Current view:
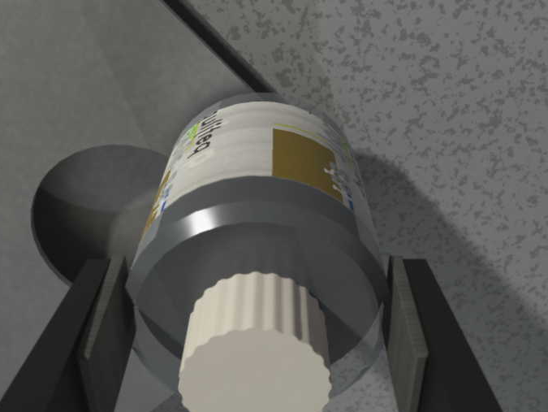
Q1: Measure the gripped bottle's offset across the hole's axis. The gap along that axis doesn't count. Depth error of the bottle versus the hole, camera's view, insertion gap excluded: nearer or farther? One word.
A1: nearer
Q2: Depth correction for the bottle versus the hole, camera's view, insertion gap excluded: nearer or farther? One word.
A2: farther
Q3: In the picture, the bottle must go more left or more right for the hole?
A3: More left
